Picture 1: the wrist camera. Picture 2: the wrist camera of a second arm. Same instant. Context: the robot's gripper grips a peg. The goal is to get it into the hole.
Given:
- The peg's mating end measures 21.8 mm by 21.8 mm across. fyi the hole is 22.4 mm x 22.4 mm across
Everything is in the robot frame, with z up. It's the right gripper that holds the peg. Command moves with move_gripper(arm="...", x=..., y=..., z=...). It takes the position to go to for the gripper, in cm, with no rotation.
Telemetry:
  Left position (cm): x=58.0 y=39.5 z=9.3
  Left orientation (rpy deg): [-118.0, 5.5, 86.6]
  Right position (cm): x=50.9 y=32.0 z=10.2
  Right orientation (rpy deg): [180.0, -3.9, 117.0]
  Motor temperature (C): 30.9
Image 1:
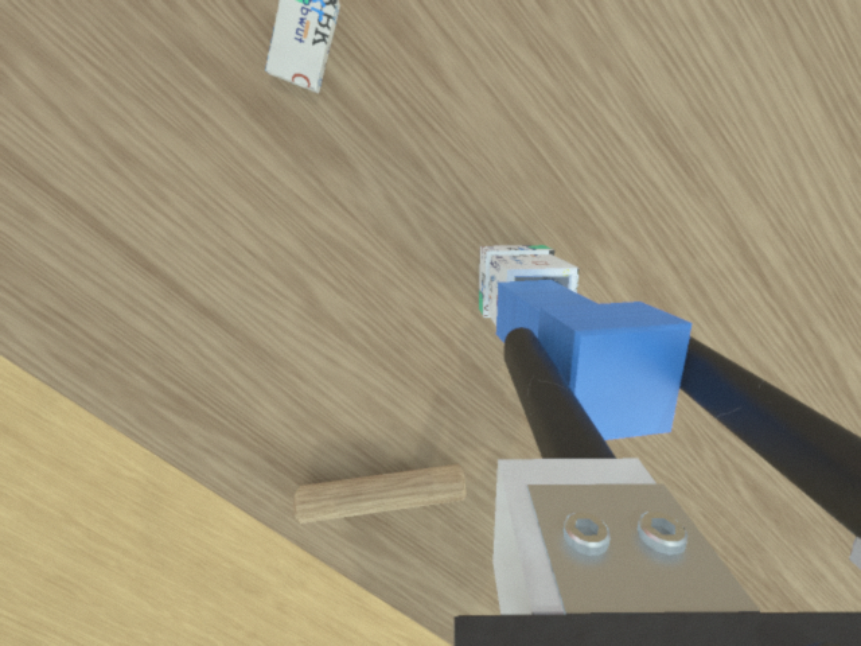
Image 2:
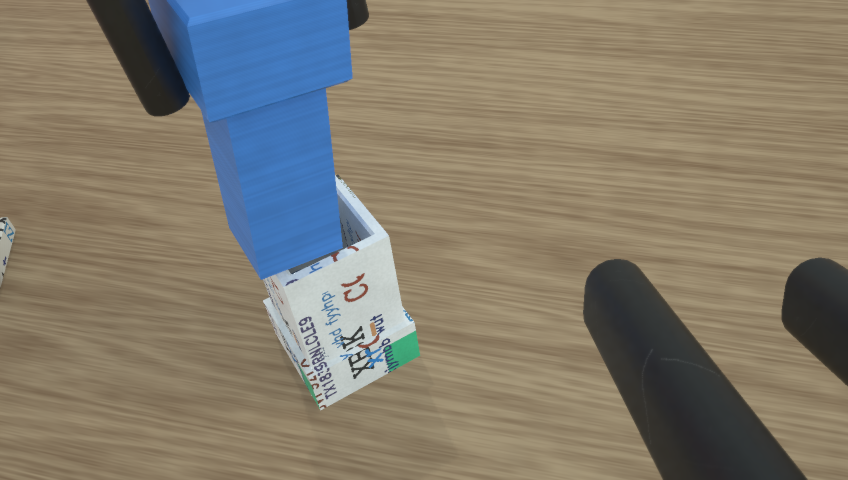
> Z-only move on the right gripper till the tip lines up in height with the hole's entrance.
move_gripper(arm="right", x=50.9, y=32.0, z=10.1)

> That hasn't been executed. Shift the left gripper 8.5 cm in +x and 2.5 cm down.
move_gripper(arm="left", x=66.5, y=39.5, z=6.8)
